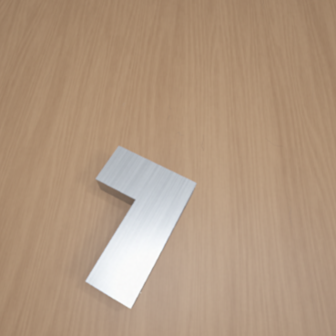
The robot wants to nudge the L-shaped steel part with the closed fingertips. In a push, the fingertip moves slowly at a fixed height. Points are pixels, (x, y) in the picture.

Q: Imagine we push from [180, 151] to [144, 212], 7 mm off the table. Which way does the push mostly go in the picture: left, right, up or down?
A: down

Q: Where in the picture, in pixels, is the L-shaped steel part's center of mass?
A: [140, 216]

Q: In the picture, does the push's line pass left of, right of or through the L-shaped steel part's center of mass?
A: Through it

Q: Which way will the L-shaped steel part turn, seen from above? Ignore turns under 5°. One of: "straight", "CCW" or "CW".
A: straight
